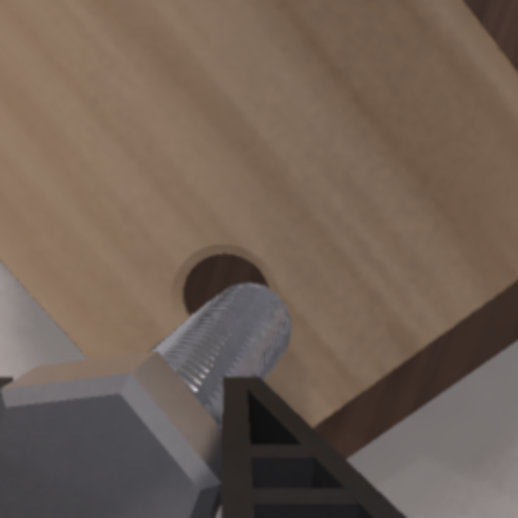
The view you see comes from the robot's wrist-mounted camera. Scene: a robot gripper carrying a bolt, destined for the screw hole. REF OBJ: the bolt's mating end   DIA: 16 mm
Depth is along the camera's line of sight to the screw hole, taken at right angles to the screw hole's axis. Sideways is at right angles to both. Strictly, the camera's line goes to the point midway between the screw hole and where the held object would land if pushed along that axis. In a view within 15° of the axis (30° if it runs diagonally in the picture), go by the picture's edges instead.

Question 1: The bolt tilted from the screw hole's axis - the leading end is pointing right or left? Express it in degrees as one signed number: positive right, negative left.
4
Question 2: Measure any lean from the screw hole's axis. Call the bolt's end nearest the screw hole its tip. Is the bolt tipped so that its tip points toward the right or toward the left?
Its tip points toward the right.
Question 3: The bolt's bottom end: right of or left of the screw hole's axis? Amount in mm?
right, 6.4 mm
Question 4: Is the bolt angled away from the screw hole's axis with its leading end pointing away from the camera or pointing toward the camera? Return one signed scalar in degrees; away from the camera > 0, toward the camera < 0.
4
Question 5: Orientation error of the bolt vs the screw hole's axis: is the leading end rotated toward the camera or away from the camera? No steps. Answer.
away
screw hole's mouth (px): (225, 299)
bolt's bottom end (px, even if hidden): (250, 325)
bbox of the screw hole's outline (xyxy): [181, 255, 269, 341]
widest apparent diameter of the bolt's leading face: 80 px
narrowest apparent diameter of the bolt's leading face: 77 px
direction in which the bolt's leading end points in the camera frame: [0.22, -0.27, 0.94]
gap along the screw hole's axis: 11.4 mm
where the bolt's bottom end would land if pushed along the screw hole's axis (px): (259, 307)
